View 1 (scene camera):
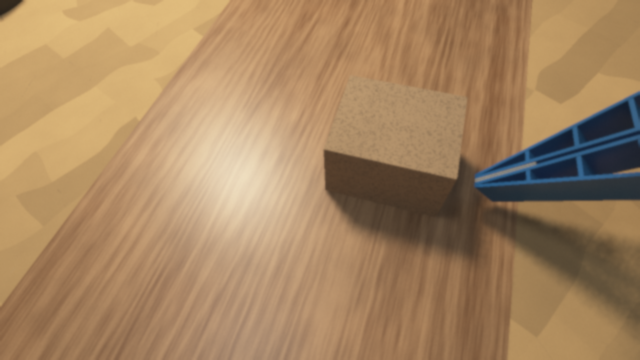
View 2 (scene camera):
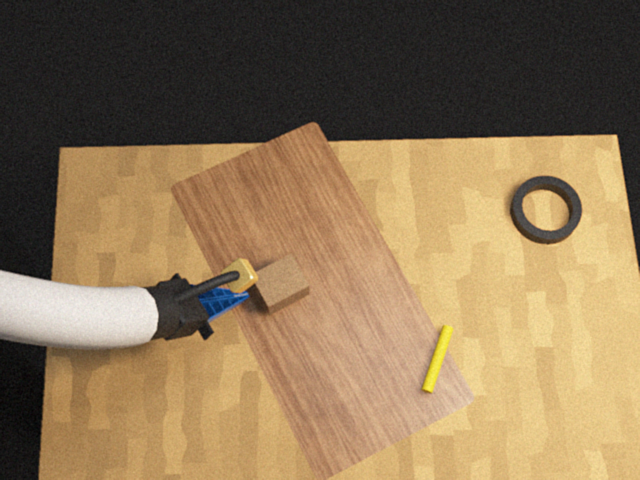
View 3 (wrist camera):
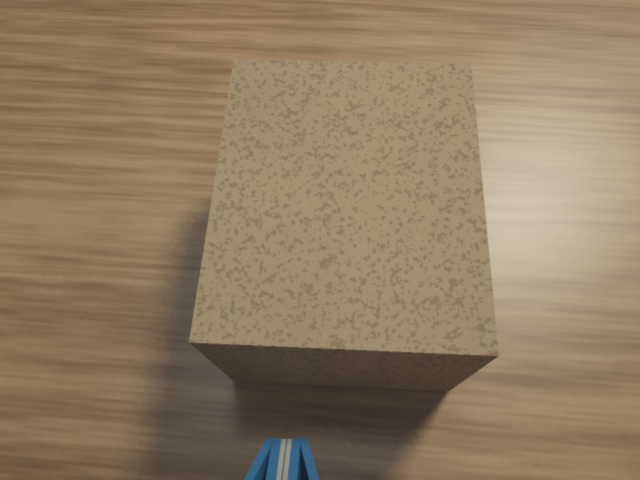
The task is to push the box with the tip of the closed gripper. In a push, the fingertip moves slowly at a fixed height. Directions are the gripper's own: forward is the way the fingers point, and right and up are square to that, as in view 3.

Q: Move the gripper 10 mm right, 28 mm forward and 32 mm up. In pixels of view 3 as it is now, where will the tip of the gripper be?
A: (334, 283)

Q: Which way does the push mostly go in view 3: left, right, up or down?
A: up

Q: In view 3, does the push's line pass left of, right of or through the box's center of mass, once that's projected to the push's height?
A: Through it

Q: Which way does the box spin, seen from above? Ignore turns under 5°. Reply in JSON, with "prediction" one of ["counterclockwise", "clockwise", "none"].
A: {"prediction": "none"}

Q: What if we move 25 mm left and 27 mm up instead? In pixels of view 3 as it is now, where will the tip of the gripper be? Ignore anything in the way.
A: (158, 359)

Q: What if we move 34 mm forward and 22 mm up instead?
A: (295, 310)

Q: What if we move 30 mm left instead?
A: (147, 474)
